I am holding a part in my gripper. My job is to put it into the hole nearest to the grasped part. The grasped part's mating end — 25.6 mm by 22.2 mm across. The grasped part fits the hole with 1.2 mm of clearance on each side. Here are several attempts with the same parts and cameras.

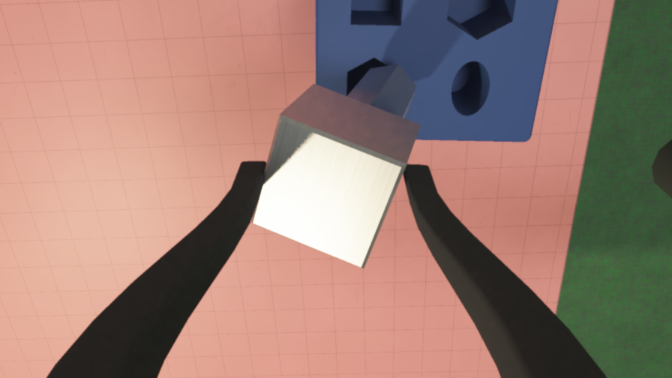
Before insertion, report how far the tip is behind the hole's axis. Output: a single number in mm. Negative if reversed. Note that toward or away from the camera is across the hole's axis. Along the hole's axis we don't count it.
-0.7
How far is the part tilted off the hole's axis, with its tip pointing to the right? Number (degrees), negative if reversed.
13
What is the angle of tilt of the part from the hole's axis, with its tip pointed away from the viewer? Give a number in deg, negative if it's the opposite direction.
5
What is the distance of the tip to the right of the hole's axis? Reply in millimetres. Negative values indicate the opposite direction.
6.9
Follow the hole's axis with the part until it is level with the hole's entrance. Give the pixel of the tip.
[386, 82]

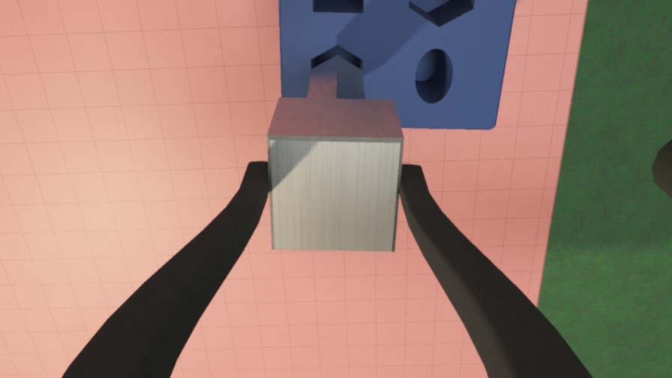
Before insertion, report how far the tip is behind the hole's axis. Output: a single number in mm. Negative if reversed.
0.0
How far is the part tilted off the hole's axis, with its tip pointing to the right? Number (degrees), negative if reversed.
0
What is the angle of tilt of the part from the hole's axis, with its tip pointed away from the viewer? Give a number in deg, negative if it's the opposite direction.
0
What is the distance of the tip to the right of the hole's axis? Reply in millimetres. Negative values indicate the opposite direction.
0.0
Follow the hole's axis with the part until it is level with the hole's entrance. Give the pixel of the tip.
[336, 74]
